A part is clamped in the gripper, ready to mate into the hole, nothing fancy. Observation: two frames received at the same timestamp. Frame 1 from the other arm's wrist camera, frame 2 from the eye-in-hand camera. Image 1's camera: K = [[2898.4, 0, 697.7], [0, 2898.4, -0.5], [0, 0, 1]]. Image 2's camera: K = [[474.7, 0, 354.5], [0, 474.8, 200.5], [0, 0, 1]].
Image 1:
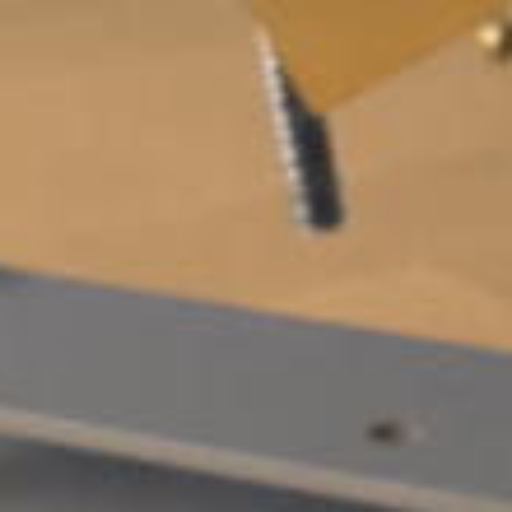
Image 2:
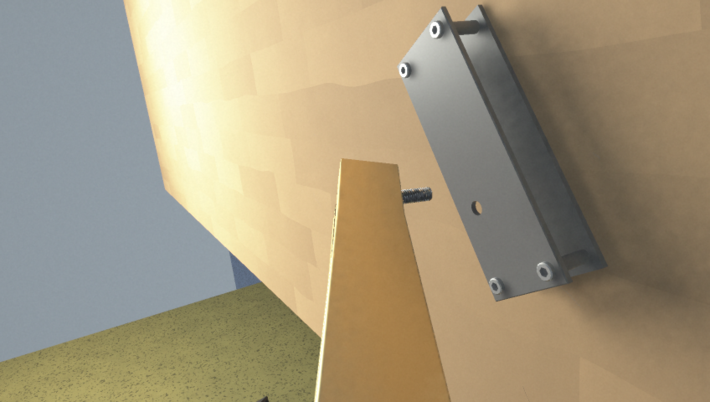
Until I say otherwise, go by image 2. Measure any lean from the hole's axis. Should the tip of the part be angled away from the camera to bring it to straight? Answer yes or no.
yes
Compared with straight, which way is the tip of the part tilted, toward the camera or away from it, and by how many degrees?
Toward the camera, 6.2°
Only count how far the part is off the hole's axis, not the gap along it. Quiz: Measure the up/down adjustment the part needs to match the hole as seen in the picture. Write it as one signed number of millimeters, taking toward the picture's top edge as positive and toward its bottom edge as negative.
-9.5 mm
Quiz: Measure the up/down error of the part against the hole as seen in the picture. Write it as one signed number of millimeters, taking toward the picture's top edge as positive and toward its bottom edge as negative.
+9.5 mm
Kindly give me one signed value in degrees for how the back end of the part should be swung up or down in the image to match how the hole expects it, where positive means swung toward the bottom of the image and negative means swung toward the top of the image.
+7.4°
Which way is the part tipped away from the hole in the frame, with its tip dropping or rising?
dropping
